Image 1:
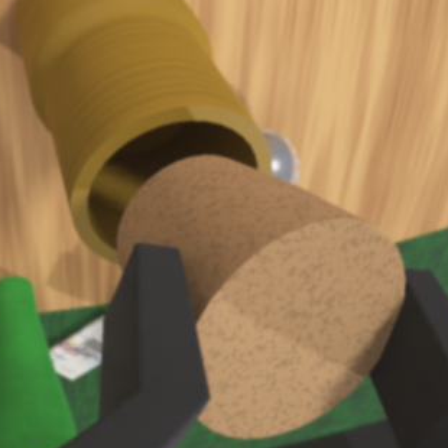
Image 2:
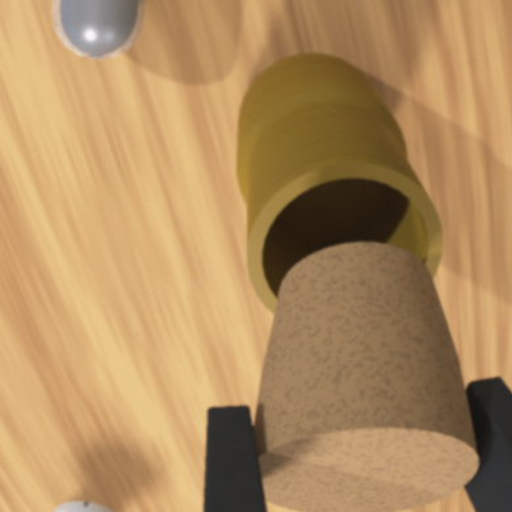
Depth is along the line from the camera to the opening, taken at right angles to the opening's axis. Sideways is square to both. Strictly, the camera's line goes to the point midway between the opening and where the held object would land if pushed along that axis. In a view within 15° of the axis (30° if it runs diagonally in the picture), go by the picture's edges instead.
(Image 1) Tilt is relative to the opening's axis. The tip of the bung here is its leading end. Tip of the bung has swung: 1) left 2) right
1
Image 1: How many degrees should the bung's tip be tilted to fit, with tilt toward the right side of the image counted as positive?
12°
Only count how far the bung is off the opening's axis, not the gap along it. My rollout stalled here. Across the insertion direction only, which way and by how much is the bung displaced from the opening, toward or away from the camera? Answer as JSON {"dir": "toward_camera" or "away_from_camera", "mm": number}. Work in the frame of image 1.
{"dir": "toward_camera", "mm": 1}
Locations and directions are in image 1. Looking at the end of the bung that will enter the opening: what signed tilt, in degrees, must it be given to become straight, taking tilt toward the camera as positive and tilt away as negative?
13°
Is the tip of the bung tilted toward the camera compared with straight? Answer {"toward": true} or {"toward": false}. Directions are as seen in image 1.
{"toward": false}
